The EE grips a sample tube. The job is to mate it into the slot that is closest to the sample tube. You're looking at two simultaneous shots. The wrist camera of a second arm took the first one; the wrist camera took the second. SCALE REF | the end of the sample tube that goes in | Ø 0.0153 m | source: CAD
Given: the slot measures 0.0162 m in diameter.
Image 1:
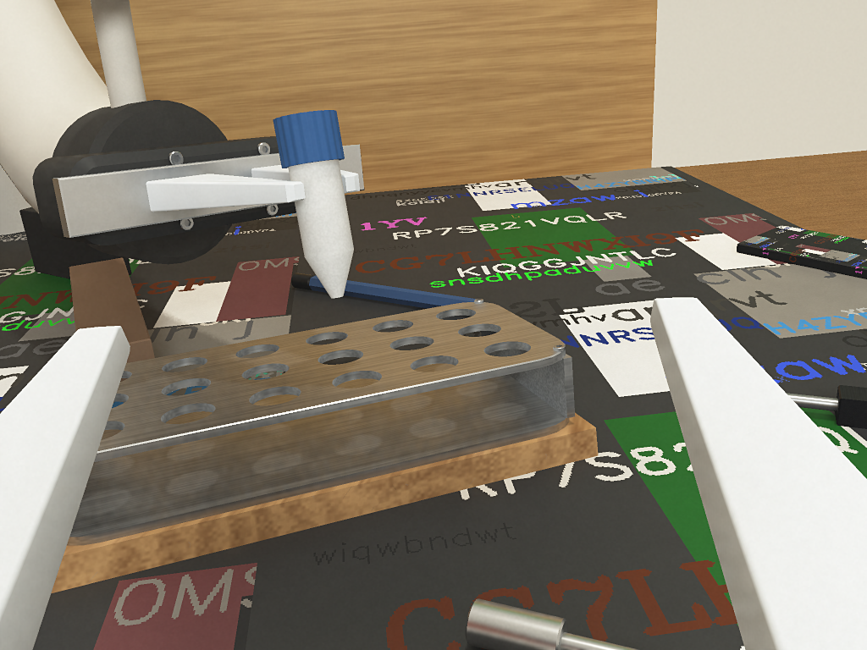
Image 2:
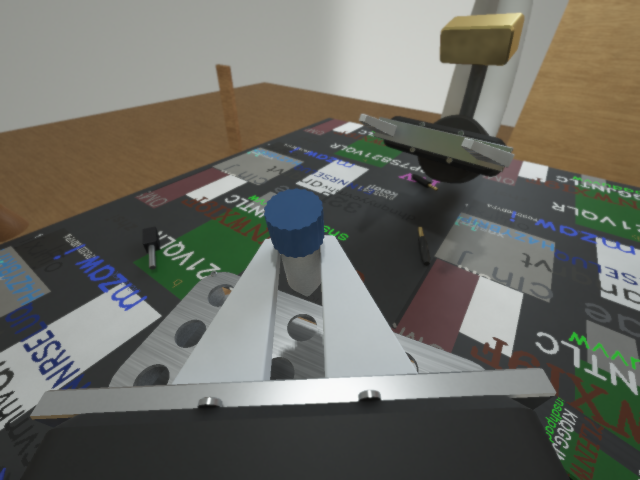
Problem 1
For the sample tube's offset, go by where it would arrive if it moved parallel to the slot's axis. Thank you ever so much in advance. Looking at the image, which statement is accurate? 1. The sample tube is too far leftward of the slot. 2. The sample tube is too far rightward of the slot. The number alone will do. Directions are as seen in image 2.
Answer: 2
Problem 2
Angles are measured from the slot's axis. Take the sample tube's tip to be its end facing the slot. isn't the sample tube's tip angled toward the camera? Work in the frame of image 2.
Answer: no
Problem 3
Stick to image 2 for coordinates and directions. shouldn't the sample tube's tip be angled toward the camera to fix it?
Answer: yes
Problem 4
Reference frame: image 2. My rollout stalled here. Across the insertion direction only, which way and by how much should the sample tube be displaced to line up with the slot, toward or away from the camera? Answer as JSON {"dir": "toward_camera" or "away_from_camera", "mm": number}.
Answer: {"dir": "toward_camera", "mm": 0.9}
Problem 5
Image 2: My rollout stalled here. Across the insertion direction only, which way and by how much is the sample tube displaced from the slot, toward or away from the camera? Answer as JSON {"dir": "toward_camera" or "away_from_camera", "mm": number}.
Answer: {"dir": "away_from_camera", "mm": 0.9}
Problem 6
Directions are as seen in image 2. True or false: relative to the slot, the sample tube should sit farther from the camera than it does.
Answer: False
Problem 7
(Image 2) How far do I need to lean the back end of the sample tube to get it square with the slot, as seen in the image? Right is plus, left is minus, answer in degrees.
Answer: 3°
